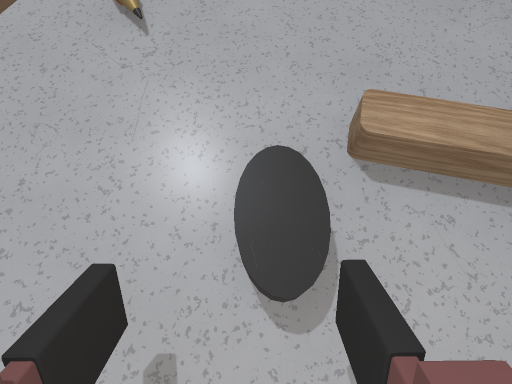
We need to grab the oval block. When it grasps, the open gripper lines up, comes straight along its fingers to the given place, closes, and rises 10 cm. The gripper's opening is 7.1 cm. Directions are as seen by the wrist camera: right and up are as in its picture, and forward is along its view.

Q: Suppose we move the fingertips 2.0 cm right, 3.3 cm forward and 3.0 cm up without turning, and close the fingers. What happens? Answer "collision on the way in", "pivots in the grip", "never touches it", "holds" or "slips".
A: holds

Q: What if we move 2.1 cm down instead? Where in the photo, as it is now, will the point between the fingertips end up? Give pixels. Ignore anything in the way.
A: (229, 356)

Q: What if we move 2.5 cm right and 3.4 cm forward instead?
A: (291, 266)

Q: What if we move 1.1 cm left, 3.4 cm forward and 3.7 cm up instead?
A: (213, 183)
